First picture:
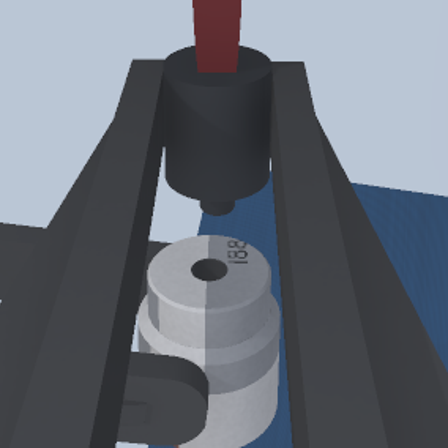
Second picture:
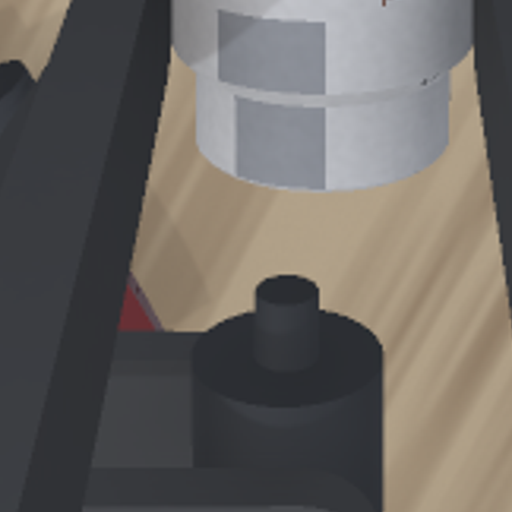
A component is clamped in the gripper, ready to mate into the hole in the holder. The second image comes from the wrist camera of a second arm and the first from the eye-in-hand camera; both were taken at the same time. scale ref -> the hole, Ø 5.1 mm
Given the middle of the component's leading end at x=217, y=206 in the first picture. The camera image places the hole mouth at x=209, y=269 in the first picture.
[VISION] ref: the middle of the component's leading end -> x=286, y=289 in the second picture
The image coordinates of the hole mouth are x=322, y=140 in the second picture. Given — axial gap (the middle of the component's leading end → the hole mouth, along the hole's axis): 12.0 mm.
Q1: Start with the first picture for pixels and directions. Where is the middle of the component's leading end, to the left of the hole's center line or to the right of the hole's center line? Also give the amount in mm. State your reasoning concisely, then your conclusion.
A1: Leading end at x=217, y=206, hole at x=209, y=269
Gap along the axis ≈ 12.0 mm
Pushed straight in, it lands at x=216, y=281
Its miss has a component of 7.4 px to the right
Scale that way ≈ 7.06 px/mm
Offset = 7.4 / 7.06 = 1.0 mm
Answer: Right, 1.0 mm

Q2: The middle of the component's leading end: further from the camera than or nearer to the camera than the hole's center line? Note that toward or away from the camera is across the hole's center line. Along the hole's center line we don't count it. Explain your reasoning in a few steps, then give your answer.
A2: The first picture: leading end at x=217, y=206, hole at x=209, y=269
The second picture: leading end at x=286, y=289, hole at x=322, y=140
Let g be the gap along the axis, d the offset away from the first picture's camera, and s the offset to the right in the first picture
s ≈ 1.1 mm
In the first picture it looks 8.1 mm out along the axis: 0.81 g + 0.59 d = 8.1
In the second picture it looks -2.6 mm across the axis (right is positive): 1.0 d + 0.03 s = -2.6
Solving: g = 11.9 mm, d = -2.6 mm
Answer: Nearer

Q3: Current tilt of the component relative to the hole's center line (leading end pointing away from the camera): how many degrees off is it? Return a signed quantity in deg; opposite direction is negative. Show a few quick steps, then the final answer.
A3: Leading end at x=217, y=206
20 mm back along its center line: x=217, y=71
If it were straight, that would be at x=218, y=71
The difference has a component of 0.0 px further from the camera
At about 3.14 px/mm, that's 0.0 / 3.14 = 0.0 mm
Its back end leans asin(0.0 / 20) = 0° that way
Answer: 0
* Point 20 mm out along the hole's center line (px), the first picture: x=209, y=144
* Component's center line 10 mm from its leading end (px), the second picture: x=287, y=415
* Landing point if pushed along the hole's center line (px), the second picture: x=285, y=133

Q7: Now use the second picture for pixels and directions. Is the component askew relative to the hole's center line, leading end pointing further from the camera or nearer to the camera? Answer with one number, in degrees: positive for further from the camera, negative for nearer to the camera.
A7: 0
